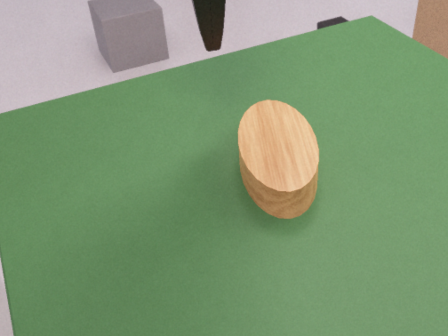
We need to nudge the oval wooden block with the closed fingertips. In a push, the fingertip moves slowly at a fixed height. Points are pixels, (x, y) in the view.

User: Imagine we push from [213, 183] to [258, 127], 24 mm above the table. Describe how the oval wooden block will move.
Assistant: It slides, and turns clockwise by about 20° (seen from above).
